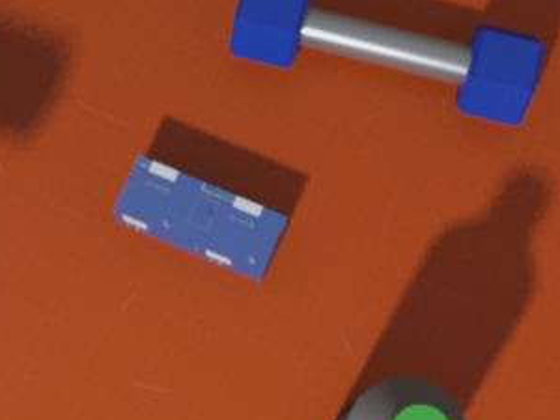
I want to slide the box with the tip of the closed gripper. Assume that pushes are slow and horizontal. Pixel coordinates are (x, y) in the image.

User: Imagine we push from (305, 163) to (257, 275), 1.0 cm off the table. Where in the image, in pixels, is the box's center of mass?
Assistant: (200, 219)

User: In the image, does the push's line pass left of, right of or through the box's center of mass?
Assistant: Right of it

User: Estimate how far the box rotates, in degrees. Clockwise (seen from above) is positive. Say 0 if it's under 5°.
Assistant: 40
